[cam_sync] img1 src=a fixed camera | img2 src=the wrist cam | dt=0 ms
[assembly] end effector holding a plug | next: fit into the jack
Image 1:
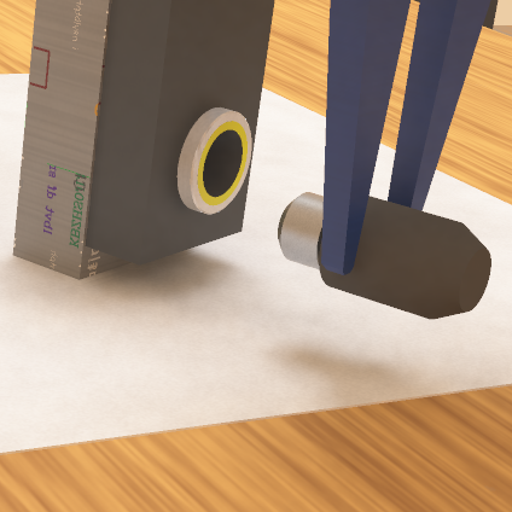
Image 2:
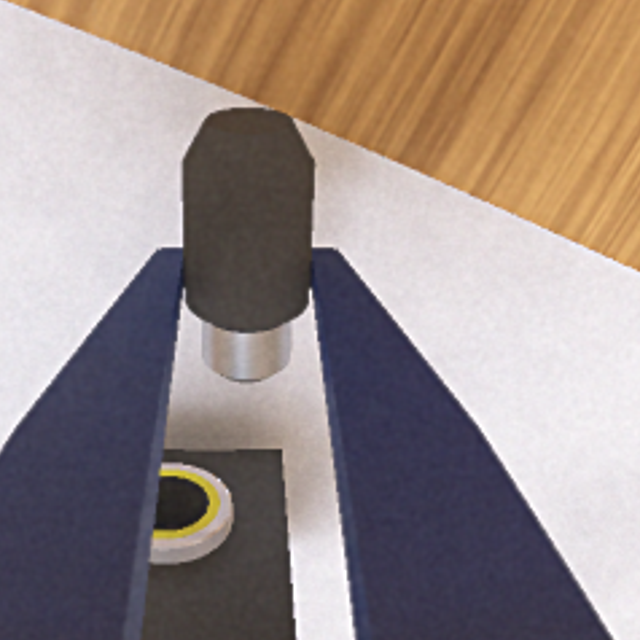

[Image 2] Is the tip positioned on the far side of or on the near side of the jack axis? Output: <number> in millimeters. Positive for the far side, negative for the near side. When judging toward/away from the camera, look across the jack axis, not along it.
3.1

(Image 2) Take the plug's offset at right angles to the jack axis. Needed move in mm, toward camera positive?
3.1 mm

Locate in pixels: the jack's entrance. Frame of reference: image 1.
[222, 163]

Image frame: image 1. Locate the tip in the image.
[291, 223]

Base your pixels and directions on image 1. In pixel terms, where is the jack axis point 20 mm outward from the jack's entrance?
[293, 185]

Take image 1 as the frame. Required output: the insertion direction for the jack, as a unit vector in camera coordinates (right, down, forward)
[-0.80, -0.31, 0.52]

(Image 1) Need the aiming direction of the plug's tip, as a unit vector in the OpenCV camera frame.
[-0.79, -0.29, 0.53]

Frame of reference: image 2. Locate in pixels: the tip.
[246, 365]

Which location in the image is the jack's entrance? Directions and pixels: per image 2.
[166, 502]

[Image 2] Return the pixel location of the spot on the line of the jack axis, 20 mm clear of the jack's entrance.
[161, 420]

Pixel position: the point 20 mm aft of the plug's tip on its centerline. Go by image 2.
[247, 265]

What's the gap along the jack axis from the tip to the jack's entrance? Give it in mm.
29.6 mm

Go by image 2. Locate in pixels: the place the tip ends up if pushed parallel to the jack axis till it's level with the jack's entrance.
[245, 490]

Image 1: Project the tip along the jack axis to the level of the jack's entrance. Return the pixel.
[183, 189]

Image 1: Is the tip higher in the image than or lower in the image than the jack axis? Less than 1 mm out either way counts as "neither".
lower

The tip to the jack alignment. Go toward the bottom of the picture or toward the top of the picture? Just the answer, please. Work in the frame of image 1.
up

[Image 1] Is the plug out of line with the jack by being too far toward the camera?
Yes

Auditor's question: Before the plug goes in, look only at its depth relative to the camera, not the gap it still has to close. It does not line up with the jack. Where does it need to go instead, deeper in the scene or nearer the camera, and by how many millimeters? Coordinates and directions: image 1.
Deeper in the scene, 13.3 mm
